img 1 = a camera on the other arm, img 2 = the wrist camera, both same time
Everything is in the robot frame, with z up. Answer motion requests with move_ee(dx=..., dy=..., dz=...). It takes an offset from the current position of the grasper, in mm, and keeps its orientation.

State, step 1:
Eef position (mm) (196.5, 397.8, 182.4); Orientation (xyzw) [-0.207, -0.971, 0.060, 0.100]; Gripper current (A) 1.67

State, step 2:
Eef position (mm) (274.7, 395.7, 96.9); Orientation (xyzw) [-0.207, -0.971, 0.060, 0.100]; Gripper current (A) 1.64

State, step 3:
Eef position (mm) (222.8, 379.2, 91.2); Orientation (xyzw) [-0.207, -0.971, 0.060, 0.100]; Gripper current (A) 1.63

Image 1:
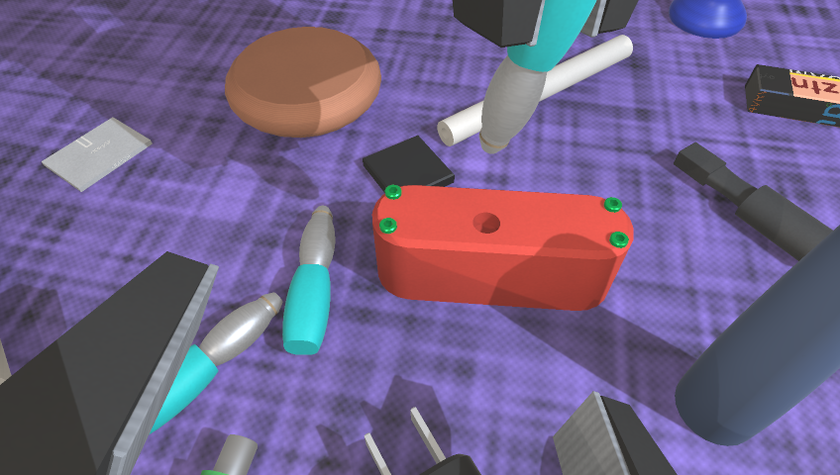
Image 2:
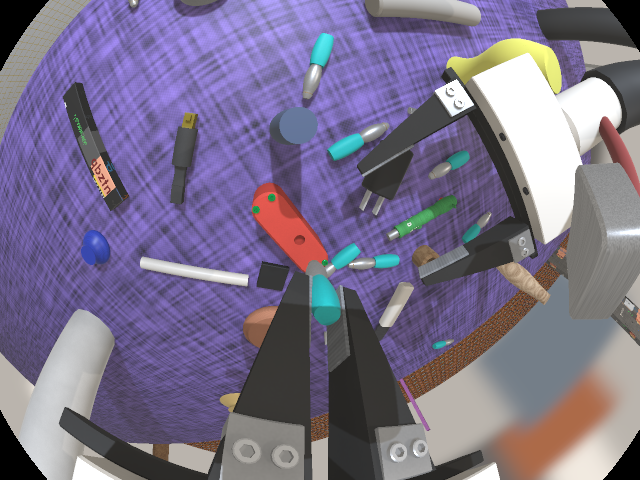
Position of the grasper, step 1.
(196.5, 397.8, 182.4)

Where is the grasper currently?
(222.8, 379.2, 91.2)

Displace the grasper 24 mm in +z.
move_ee(dx=0.0, dy=0.0, dz=24.0)
